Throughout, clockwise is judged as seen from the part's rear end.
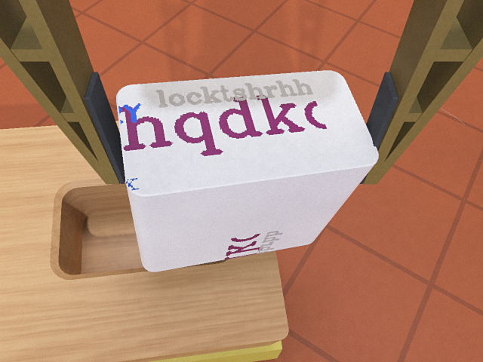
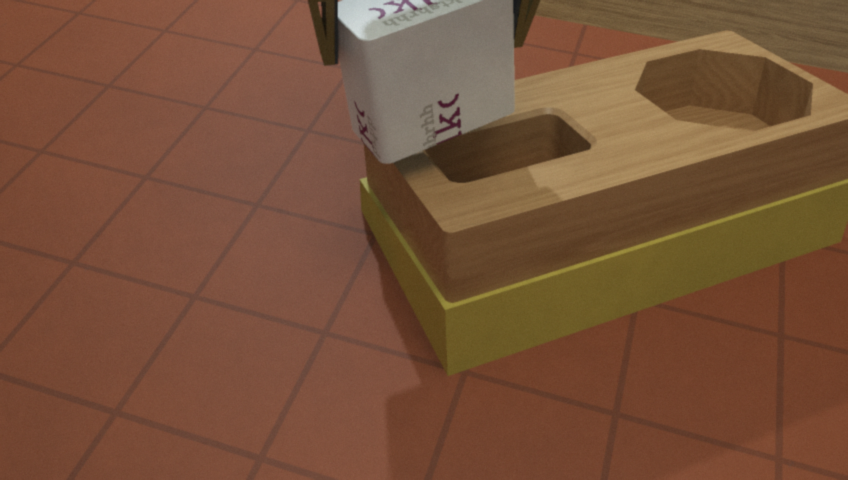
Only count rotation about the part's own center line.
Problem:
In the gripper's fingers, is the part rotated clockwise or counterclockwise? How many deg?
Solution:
counterclockwise, 13°
